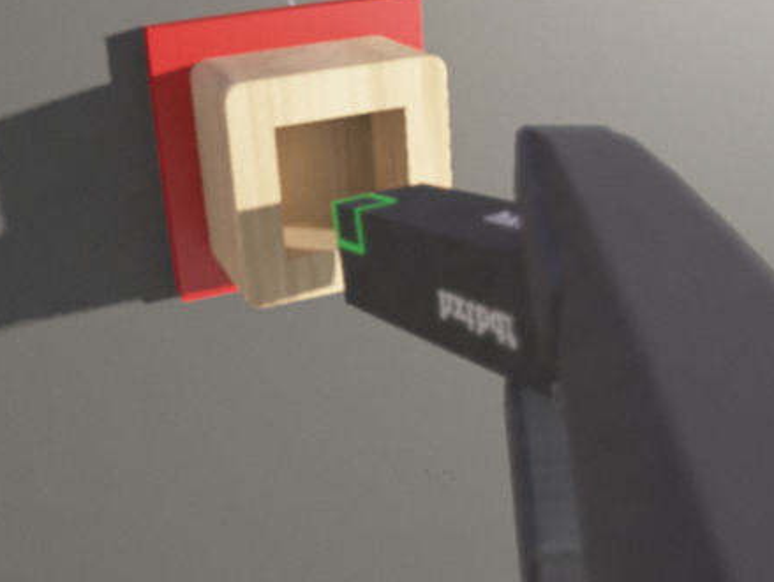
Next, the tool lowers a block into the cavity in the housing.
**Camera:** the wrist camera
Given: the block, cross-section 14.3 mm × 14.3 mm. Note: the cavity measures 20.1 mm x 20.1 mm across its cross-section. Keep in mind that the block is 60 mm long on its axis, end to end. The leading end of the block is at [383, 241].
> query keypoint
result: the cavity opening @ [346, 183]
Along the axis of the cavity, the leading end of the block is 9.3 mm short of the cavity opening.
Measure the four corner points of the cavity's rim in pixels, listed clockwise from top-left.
[273, 126], [406, 105], [413, 234], [286, 260]
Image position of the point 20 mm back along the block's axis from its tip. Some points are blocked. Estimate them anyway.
[459, 266]
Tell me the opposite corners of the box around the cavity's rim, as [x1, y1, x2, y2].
[273, 105, 413, 260]
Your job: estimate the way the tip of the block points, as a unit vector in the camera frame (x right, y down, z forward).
[-0.51, -0.15, 0.85]
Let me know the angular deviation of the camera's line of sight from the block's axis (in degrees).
30
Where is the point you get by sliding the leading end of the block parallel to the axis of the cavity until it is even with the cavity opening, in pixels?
[359, 221]
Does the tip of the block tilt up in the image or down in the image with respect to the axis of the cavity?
Down
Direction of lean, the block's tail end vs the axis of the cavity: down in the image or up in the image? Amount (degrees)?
8° up
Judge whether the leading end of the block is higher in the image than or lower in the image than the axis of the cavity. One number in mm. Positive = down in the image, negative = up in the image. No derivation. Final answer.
6.2
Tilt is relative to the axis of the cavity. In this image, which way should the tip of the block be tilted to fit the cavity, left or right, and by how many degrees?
Right, 6 degrees
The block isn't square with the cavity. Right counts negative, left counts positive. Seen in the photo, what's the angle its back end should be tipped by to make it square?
6°
